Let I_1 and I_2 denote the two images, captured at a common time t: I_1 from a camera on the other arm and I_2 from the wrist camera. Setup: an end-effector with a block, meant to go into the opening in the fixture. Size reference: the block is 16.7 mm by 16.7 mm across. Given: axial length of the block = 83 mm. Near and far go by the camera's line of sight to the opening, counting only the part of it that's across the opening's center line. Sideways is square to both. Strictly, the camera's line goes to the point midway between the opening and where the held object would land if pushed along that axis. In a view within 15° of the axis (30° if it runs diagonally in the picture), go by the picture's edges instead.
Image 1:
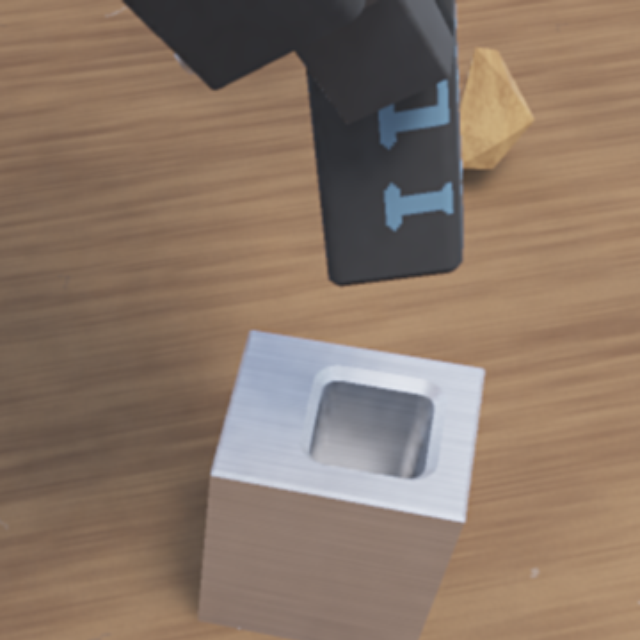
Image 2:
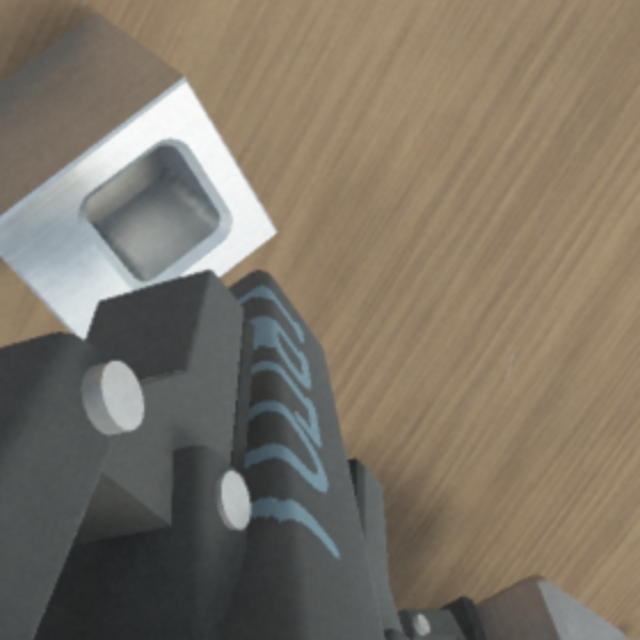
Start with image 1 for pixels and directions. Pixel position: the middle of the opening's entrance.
[374, 421]
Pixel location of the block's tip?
[397, 259]
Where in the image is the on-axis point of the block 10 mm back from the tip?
[391, 180]
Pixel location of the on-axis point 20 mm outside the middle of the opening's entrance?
[399, 324]
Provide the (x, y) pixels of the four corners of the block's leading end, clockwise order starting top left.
[344, 247], [457, 232], [455, 272], [334, 287]
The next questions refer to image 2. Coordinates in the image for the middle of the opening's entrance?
[159, 219]
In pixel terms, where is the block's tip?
[248, 341]
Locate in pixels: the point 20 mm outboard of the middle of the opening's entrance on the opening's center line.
[209, 271]
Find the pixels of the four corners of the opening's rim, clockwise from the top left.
[80, 211], [174, 140], [230, 226], [145, 292]
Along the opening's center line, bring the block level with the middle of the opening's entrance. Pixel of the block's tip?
[159, 245]
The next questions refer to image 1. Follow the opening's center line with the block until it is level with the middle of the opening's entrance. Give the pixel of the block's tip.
[355, 435]
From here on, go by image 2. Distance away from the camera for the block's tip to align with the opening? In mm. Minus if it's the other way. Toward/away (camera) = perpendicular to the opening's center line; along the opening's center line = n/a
-3.3
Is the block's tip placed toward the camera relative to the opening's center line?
No
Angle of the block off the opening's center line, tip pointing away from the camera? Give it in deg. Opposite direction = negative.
21
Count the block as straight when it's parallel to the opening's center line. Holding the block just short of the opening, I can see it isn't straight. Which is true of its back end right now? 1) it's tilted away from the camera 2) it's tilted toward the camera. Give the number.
2
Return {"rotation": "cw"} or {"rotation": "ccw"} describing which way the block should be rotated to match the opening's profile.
{"rotation": "cw"}
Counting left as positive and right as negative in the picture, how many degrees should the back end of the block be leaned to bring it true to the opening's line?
-14°
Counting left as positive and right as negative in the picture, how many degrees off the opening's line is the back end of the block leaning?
14°
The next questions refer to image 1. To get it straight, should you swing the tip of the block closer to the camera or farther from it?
farther
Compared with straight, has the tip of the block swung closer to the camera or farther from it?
closer
